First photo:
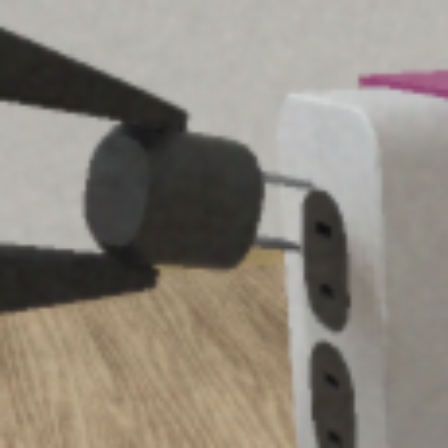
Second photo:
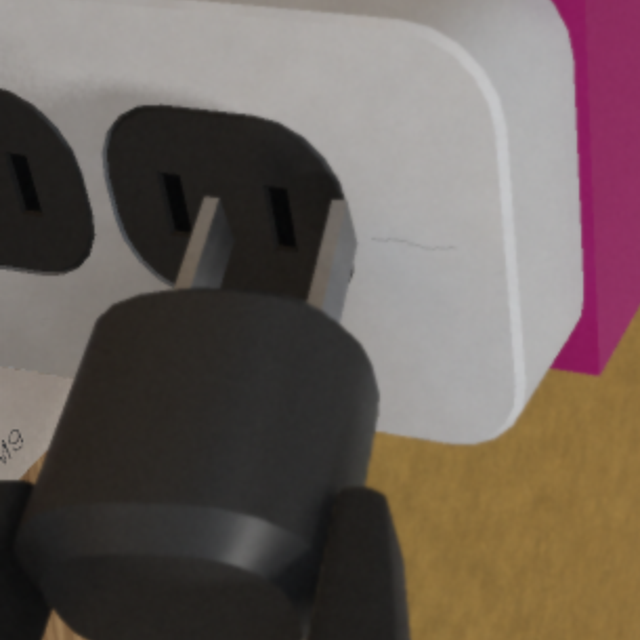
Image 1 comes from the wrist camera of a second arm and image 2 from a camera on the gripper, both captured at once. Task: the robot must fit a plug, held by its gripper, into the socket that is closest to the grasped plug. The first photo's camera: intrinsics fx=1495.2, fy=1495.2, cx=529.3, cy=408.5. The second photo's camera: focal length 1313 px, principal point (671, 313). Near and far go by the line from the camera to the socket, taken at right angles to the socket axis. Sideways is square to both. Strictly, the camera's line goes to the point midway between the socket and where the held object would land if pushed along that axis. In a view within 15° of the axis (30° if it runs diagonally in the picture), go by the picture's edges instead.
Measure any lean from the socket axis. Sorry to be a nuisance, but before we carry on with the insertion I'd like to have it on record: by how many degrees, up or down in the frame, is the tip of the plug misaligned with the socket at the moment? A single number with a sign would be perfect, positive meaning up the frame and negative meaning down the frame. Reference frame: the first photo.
-10°

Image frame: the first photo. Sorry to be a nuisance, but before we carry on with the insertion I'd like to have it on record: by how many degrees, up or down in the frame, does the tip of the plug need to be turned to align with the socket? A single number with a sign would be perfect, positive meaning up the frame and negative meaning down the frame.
+10°

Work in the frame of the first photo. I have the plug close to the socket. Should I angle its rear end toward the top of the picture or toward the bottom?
Bottom

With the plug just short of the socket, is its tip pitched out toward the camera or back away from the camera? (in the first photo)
Back away from the camera

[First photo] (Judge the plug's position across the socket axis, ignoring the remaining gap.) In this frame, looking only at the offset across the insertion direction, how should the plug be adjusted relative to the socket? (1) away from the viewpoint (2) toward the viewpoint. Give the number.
2

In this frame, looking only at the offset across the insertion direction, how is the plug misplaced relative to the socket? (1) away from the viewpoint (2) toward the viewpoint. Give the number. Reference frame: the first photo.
1

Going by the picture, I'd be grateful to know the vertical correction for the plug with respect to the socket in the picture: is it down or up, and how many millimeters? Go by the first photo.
Down, 10 mm

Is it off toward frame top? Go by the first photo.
Yes

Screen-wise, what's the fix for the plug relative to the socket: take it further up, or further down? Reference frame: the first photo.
Take it further down on the screen.

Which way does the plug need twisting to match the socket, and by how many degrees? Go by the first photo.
Counterclockwise, 4°

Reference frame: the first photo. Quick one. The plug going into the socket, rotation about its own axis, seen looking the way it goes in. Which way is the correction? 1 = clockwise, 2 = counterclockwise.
2
